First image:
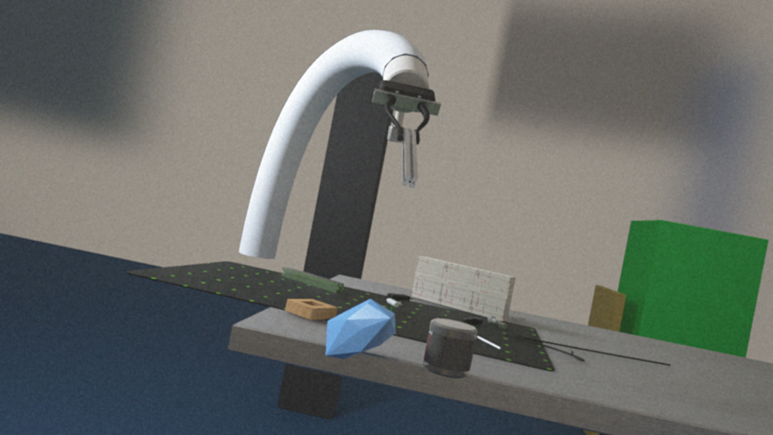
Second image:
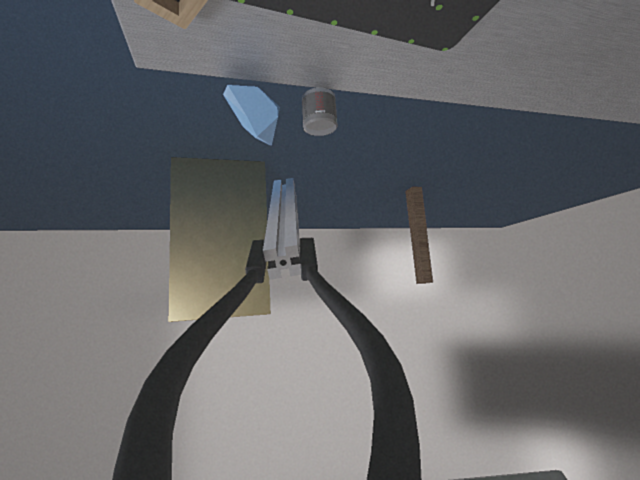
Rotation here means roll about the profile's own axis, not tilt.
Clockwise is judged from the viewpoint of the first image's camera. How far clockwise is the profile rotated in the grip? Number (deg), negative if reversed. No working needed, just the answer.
7
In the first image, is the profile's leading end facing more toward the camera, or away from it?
toward
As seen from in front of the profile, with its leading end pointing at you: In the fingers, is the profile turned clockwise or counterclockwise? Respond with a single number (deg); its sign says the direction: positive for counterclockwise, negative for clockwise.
-7
